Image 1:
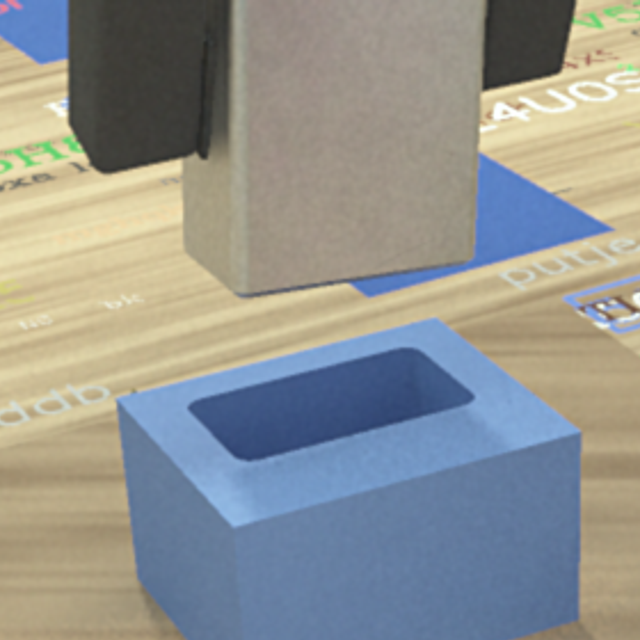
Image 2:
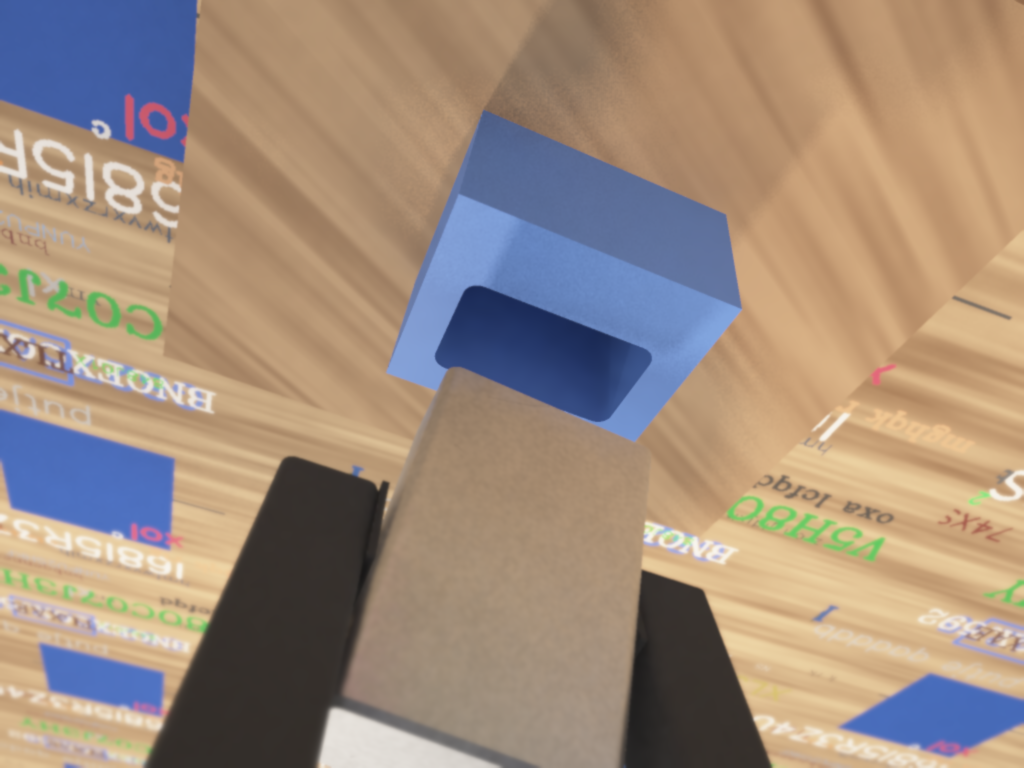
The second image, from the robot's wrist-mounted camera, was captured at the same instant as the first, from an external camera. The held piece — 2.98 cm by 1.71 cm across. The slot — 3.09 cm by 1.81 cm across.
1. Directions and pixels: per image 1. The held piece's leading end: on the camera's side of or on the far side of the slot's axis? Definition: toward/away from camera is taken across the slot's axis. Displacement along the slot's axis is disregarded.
camera's side
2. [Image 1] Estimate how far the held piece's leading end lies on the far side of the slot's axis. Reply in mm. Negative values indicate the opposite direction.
-0.7
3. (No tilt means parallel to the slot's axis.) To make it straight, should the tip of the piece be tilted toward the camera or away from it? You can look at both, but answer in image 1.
The tip should be tilted 3° away from the camera.
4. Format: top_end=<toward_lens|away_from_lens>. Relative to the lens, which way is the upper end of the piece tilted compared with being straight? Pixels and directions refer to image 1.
top_end=away_from_lens
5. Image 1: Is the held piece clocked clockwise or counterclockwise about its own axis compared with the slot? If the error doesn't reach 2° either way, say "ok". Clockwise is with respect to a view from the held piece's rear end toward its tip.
ok
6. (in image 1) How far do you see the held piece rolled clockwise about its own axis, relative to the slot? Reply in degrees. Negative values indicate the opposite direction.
0
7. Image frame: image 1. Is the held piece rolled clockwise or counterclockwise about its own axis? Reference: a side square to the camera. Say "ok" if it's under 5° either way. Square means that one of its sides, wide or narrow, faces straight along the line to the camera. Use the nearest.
counterclockwise
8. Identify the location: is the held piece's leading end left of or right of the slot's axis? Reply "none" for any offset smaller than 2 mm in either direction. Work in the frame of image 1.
none
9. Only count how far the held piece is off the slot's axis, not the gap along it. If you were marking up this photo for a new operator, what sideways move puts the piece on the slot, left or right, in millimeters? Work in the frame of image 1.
Left, 0.7 mm
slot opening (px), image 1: (330,402)
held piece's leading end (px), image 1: (328,259)
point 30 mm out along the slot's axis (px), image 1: (316,155)
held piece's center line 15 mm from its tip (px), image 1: (329,127)
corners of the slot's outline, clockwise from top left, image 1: (181,403), (413,344), (482,400), (241,465)
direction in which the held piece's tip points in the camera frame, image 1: [0.00, 0.84, 0.54]
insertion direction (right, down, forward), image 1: [0.06, 0.81, 0.59]
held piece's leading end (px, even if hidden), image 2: (531,440)
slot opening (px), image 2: (541,358)
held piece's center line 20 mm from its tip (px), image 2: (502,561)
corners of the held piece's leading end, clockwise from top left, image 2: (456,365), (648,447), (597,506), (422,433)
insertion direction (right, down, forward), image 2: [0.10, -0.69, 0.71]
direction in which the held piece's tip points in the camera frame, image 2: [0.19, -0.68, 0.71]
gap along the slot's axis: 18.0 mm
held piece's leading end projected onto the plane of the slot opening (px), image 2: (541,353)
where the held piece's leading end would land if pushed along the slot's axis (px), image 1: (336,404)
